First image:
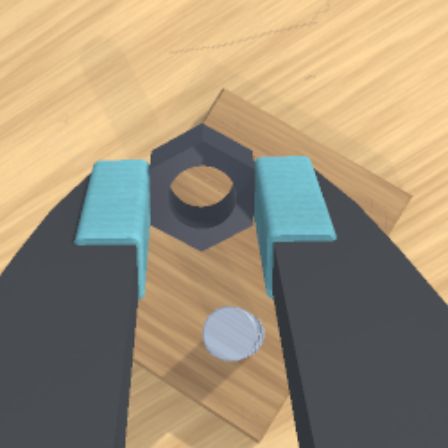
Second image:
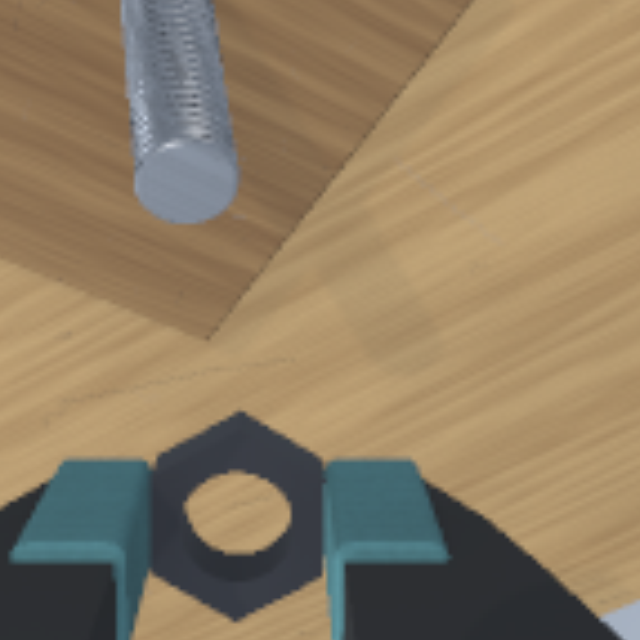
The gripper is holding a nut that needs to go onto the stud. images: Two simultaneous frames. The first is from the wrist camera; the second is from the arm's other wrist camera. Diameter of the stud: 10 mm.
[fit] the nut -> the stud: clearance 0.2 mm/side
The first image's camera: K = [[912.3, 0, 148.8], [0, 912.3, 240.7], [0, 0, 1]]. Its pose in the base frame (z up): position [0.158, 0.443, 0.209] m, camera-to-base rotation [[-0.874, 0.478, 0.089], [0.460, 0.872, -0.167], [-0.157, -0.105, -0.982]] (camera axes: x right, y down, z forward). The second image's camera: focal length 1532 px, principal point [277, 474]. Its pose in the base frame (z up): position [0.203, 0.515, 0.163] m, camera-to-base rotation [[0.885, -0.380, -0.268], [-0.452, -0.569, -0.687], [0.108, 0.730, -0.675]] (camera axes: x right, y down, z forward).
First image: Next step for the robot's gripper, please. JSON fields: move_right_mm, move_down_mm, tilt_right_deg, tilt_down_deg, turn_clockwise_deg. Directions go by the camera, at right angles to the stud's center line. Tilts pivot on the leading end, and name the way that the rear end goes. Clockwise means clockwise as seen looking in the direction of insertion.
{"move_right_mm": 3.1, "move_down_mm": 25.1, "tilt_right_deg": -6, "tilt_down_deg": -32, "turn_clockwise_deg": 0}

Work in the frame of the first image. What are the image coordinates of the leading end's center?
[201, 176]

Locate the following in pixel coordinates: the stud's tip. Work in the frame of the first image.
[229, 333]

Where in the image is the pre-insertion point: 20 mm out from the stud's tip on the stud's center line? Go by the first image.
[220, 332]

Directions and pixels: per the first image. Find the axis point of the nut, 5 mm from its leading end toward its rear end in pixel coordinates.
[201, 189]

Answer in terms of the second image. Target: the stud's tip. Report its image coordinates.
[187, 184]

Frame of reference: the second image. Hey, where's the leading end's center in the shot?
[239, 502]

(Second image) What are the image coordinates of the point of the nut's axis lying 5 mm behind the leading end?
[238, 517]

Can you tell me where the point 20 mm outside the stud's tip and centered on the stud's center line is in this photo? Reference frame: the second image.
[203, 327]

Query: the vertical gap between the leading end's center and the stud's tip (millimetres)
18 mm

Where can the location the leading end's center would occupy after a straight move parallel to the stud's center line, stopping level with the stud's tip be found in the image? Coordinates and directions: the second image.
[224, 378]

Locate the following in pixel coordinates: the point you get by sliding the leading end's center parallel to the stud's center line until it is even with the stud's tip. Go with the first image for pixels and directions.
[211, 193]

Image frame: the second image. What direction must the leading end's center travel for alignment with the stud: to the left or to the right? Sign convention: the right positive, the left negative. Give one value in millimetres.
-1

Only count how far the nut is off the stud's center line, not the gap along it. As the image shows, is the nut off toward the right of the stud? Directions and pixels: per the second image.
Yes

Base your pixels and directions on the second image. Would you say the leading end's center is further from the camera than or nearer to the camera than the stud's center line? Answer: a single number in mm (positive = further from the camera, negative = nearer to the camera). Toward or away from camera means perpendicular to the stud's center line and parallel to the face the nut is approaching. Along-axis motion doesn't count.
25
